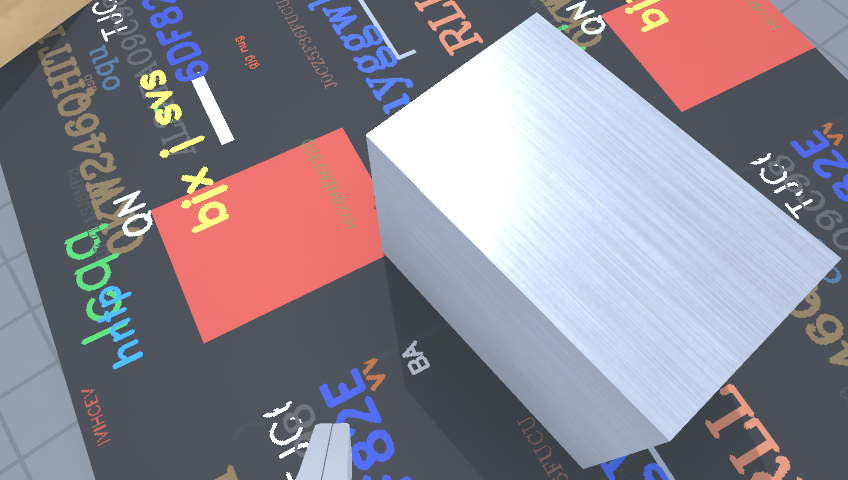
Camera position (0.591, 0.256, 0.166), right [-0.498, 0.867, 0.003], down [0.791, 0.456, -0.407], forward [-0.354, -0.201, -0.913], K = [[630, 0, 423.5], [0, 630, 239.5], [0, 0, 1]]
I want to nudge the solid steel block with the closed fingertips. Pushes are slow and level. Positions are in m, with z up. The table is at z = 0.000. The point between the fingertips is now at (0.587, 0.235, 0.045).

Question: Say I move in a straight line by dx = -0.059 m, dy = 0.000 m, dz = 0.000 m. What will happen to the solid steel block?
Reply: It slides, and turns clockwise by about 20° (seen from above).

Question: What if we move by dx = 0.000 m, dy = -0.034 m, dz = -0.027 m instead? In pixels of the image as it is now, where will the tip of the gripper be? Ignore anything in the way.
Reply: (229, 375)

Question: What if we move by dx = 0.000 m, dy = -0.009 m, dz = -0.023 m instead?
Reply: (311, 426)

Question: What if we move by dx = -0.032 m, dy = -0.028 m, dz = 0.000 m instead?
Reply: (306, 229)

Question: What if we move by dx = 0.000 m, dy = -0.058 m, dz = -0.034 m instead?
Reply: (157, 332)
